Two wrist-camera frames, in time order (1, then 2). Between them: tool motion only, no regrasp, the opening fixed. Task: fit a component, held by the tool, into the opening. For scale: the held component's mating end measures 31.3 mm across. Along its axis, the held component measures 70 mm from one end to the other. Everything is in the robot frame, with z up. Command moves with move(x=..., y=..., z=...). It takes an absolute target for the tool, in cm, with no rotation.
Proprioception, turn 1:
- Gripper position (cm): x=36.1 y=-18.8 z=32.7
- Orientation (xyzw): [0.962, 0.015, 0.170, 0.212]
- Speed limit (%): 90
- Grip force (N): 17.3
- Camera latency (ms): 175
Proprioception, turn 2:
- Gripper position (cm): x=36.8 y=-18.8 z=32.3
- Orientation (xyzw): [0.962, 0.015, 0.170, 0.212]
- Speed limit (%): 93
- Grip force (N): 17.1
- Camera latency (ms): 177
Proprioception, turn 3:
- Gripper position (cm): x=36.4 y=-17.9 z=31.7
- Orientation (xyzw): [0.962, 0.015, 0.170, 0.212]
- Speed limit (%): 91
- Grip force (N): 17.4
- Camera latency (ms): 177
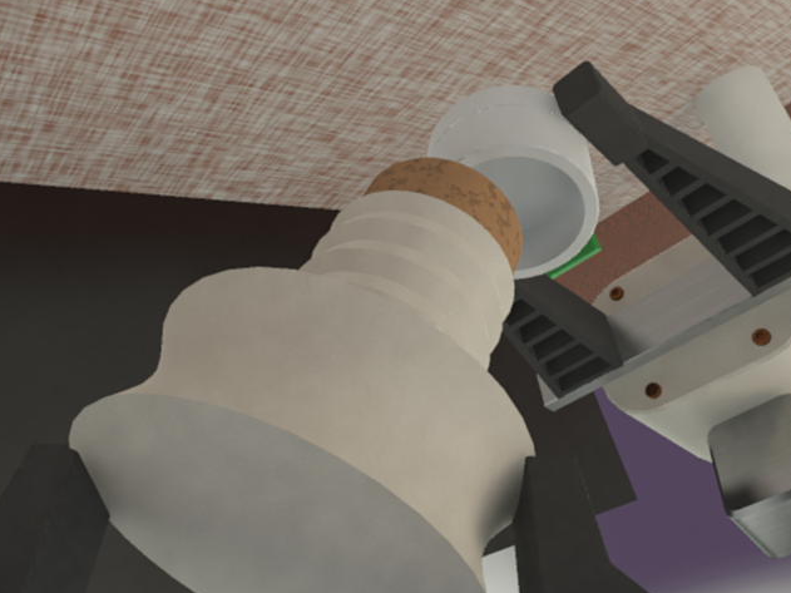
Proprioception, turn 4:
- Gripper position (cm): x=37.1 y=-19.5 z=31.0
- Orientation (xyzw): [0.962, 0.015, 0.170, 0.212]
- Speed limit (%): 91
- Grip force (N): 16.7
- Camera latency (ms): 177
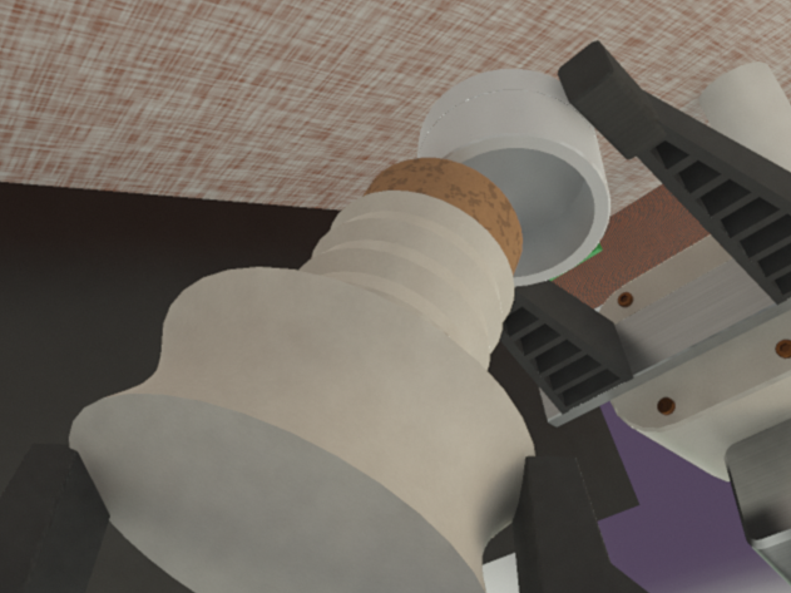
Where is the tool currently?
x=37.1 y=-19.5 z=31.0
